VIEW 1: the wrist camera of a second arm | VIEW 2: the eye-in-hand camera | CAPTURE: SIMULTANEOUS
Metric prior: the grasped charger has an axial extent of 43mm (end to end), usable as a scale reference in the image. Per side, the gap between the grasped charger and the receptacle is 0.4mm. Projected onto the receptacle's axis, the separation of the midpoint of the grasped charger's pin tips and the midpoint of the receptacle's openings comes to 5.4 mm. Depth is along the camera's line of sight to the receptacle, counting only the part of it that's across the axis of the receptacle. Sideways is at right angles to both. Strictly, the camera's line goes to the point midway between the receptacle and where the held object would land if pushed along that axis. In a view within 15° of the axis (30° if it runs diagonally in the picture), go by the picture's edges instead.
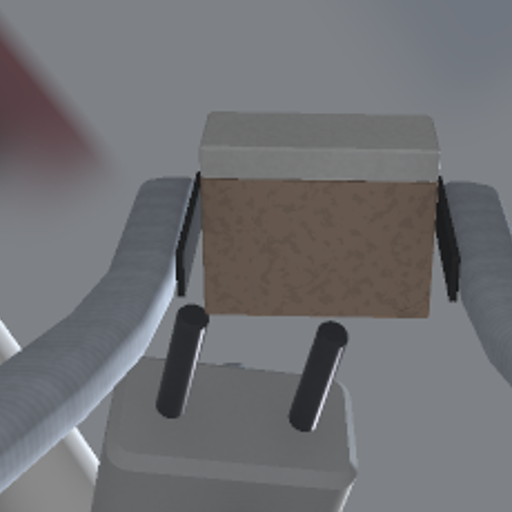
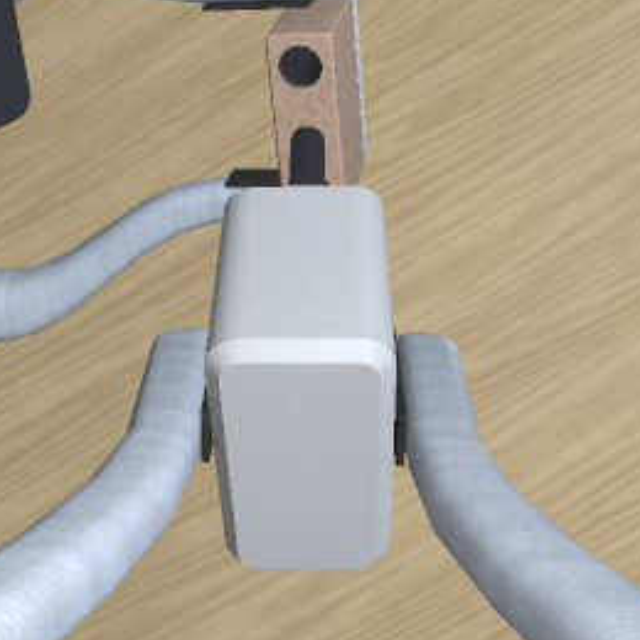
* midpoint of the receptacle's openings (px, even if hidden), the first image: (317, 294)
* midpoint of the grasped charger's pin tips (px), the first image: (264, 323)
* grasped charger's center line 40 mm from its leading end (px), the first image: (210, 502)
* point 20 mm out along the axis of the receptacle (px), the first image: (315, 415)
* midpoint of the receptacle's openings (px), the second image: (306, 131)
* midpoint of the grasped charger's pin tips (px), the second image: (309, 194)
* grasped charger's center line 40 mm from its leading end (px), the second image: (304, 446)
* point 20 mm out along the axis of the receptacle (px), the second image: (275, 197)
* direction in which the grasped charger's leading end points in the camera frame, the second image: [0.02, -0.55, 0.83]
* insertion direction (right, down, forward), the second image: [0.18, -0.36, 0.92]
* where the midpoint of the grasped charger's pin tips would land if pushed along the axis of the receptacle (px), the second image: (316, 177)
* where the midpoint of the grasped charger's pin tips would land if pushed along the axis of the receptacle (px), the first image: (264, 289)
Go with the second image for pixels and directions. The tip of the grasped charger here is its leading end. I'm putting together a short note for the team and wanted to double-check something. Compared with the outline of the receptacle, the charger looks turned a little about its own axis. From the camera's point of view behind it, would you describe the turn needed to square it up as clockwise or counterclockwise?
Counterclockwise
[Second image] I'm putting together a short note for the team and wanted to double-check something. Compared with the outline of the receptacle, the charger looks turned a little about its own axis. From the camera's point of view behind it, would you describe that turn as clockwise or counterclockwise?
Clockwise
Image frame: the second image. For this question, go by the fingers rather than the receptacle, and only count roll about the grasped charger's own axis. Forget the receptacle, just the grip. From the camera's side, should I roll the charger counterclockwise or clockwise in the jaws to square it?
clockwise
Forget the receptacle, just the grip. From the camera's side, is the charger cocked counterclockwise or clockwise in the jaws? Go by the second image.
counterclockwise
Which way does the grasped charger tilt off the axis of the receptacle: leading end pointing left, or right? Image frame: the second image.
left
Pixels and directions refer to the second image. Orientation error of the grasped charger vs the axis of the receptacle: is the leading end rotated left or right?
left
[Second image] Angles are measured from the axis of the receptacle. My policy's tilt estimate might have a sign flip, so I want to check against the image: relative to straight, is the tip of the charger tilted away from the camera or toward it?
The tip is tilted toward the camera.
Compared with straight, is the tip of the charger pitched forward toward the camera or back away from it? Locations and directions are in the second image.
The tip is pitched forward toward the camera.
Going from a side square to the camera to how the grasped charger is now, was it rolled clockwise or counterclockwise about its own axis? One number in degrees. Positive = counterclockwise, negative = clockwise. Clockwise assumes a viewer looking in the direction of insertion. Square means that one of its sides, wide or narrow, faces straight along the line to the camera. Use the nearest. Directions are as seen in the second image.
2
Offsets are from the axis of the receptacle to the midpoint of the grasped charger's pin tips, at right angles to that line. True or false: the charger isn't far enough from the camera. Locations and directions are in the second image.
False
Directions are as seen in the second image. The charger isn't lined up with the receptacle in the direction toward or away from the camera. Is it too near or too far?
Too far
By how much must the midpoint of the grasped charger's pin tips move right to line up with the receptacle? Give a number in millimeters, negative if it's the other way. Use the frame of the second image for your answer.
-3.8
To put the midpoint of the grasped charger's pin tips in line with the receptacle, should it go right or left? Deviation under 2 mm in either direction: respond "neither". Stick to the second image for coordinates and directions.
left
